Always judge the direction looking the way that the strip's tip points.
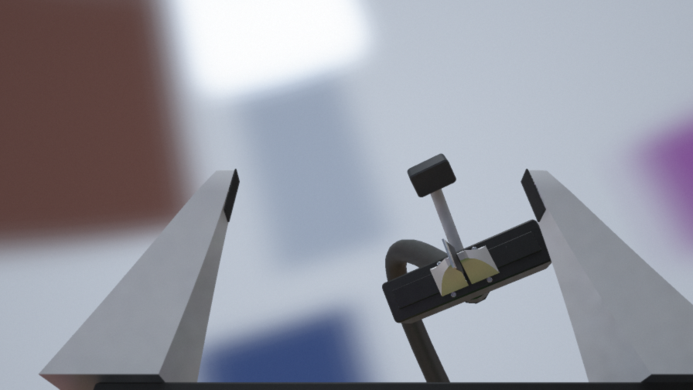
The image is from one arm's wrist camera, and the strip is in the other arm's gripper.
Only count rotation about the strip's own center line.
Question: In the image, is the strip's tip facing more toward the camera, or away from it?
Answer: Toward
